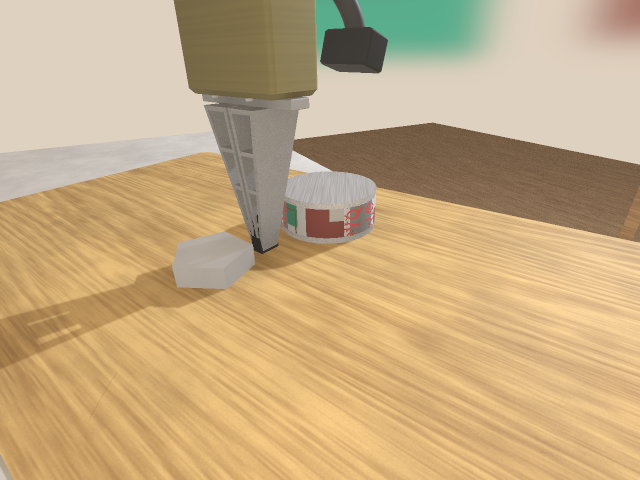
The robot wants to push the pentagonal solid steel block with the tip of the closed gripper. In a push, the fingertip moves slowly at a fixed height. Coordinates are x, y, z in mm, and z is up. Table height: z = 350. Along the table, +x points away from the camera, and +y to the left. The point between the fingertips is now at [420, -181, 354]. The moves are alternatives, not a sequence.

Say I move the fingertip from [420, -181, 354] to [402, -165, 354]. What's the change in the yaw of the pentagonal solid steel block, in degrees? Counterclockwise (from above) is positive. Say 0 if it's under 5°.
-8

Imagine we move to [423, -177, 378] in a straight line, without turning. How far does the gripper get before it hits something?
All the way

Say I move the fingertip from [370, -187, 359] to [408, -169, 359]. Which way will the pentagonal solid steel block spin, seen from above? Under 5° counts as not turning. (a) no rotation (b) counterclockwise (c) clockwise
b

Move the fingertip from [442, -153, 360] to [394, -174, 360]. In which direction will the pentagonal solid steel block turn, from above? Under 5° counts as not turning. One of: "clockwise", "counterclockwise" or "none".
clockwise

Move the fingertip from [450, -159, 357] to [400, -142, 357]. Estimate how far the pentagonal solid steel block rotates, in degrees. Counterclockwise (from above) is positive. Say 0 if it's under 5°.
11

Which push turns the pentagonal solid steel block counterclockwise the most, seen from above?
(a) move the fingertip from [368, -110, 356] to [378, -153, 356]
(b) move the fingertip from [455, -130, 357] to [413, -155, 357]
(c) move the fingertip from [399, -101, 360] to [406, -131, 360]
(a)

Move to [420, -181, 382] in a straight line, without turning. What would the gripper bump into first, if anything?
Nothing

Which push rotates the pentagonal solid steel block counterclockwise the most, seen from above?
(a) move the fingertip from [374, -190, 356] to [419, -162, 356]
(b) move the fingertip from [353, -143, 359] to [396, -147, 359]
(a)

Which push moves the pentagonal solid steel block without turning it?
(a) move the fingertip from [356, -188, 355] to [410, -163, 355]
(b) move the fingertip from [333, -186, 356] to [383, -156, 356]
(b)
